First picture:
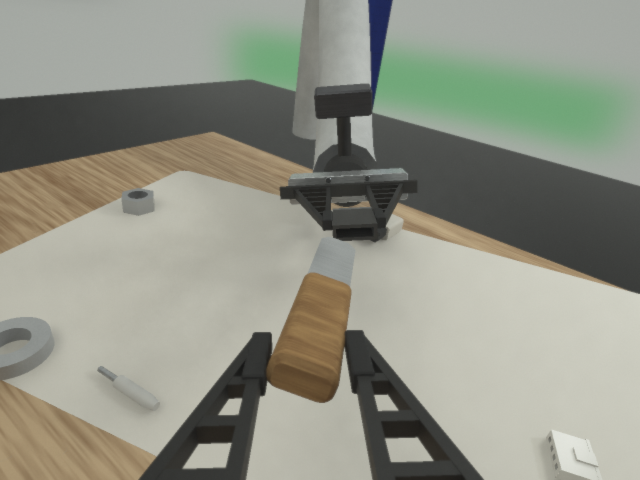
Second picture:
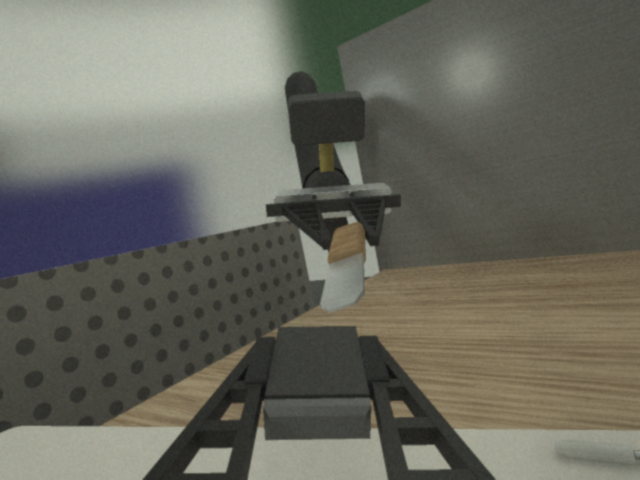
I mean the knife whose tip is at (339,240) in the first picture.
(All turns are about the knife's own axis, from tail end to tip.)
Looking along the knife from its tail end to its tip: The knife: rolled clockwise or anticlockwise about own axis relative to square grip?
clockwise

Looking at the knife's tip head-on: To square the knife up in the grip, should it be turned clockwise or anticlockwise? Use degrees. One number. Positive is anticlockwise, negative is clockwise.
-18
